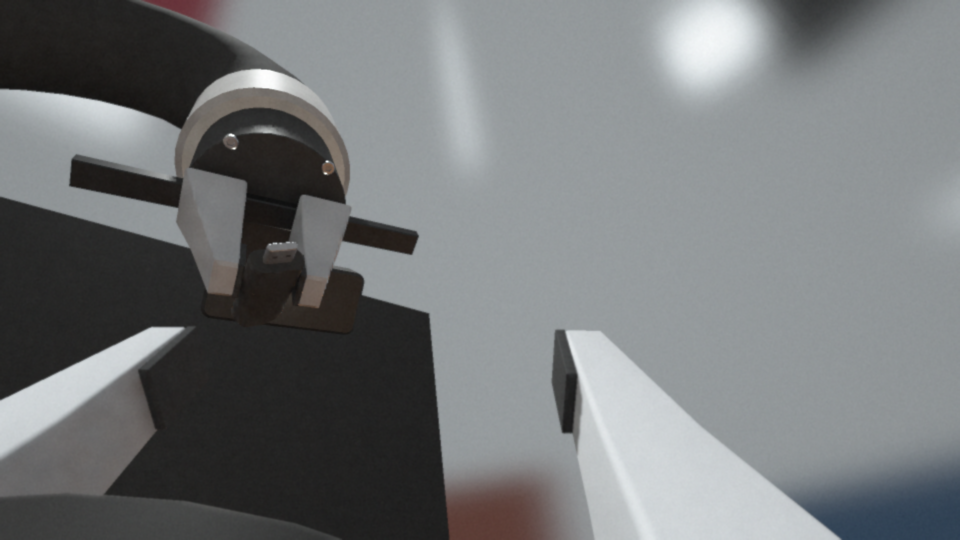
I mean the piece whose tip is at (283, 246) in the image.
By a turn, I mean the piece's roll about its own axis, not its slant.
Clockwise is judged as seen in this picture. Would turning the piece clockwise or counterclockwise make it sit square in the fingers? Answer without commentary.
clockwise
